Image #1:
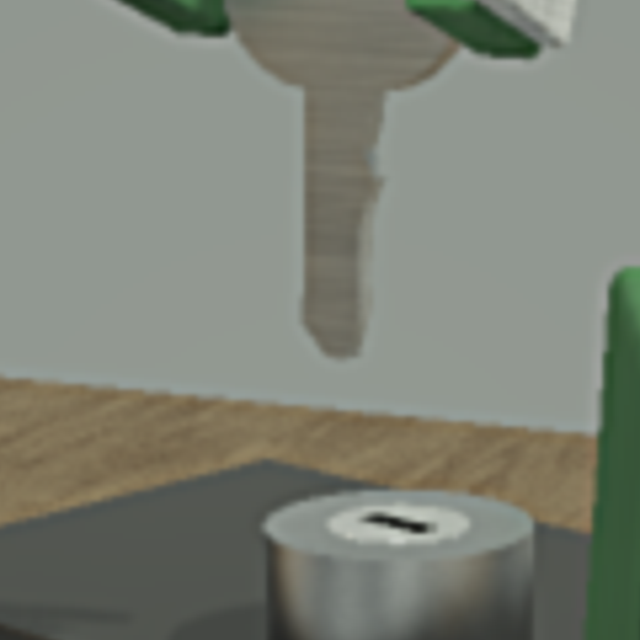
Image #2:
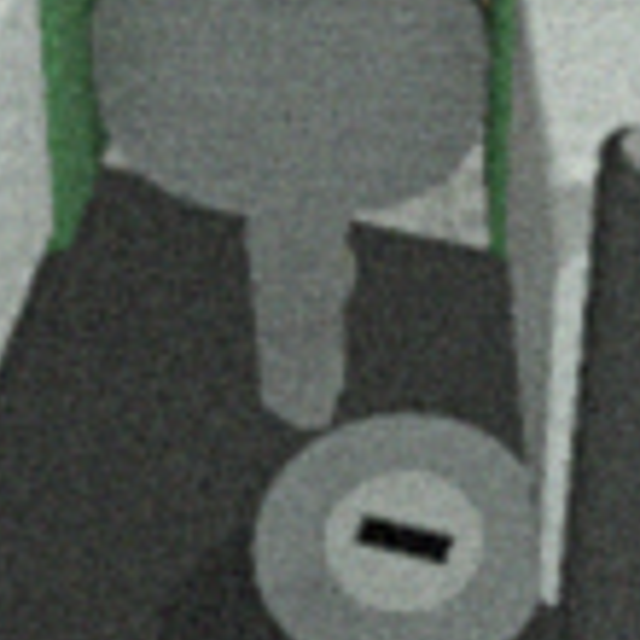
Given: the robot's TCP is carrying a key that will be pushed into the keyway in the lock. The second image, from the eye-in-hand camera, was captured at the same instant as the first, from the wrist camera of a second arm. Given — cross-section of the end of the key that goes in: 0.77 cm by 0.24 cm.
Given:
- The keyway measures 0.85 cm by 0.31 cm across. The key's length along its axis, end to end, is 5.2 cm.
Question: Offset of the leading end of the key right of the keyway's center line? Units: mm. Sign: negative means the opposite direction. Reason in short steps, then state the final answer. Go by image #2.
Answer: Tip at (313, 415), keyway at (404, 539)
Gap along the axis ≈ 15.3 mm
Pushed straight in, it lands at (321, 515)
Its miss has a component of 80.8 px left
Scale that way ≈ 11.49 px/mm
Offset = 80.8 / 11.49 = 7.0 mm
So: -7.0
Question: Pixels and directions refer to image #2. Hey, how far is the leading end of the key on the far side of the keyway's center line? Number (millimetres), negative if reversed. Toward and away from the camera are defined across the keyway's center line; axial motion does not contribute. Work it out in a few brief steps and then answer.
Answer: Image #2: tip at (313, 415), keyway at (404, 539)
Image #1: tip at (342, 357), keyway at (398, 523)
Let g be the gap along the axis, d the offset away from image #2's camera, and s the offset to the right in image #2
s ≈ -7.0 mm
In image #2 it looks 10.1 mm out along the axis: 0.51 g + 0.86 d + 0.04 s = 10.1
In image #1 it looks 16.2 mm out along the axis: 0.97 g + 0.24 d - 0.1 s = 16.2
Solving: g = 15.2 mm, d = 3.0 mm
So: +3.0
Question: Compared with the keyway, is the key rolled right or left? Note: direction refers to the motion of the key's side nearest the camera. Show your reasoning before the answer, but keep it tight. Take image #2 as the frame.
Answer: Across its tip, its midline runs from (299, 415) to (327, 415)
Matched to the keyway, that would run from (299, 411) to (326, 418)
So it's rolled about 16° right
So: Right
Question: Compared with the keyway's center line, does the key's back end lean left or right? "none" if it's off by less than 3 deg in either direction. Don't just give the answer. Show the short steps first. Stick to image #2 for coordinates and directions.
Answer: Tip at (313, 415)
30 mm back along its center line: (297, 154)
If it were straight, that would be at (292, 166)
The difference has a component of 5.8 px right
At about 14.32 px/mm, that's 5.8 / 14.32 = 0.4 mm
Its back end leans asin(0.4 / 30) = 1° that way, so its tip points left
So: none
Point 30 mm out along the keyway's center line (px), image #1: (395, 215)
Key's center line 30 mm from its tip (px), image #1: (347, 43)
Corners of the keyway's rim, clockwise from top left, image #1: (356, 519), (378, 513), (441, 528), (419, 534)
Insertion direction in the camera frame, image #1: [0.02, 0.96, 0.28]
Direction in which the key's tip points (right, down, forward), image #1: [-0.01, 0.97, 0.25]
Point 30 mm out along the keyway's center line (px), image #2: (398, 328)
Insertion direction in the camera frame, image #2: [-0.01, 0.72, 0.69]
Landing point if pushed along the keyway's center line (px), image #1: (344, 509)
